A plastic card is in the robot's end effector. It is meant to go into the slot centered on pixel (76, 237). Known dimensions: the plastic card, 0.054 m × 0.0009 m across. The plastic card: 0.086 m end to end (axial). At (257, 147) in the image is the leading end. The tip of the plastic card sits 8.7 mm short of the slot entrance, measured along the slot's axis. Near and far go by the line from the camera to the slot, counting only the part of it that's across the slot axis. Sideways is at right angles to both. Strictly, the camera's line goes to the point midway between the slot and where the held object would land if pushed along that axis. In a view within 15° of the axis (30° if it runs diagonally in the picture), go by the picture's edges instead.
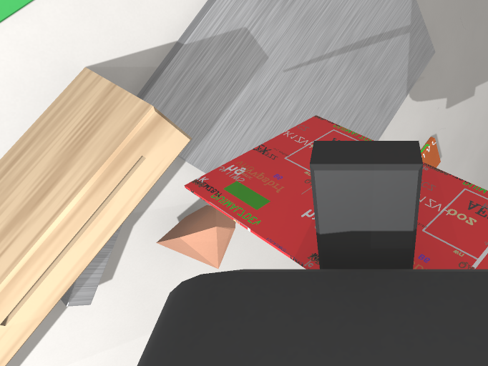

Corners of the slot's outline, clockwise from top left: (139, 158), (143, 160), (7, 323), (2, 321)
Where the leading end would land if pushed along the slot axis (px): (241, 138)
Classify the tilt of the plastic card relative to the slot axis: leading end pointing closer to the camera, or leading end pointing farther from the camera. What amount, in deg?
3° closer
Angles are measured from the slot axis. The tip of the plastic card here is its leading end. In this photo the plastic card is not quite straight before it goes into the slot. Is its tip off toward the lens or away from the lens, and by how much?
Toward the lens, 3°
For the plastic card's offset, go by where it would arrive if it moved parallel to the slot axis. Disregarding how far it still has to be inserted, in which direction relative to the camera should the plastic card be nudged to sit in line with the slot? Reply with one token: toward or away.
toward
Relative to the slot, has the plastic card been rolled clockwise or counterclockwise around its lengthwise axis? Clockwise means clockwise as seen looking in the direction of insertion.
Clockwise
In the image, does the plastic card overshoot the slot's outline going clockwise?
Yes.
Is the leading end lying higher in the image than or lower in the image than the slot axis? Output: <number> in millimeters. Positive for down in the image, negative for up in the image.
-51
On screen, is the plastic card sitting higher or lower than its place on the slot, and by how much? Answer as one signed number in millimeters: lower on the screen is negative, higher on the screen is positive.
+51 mm
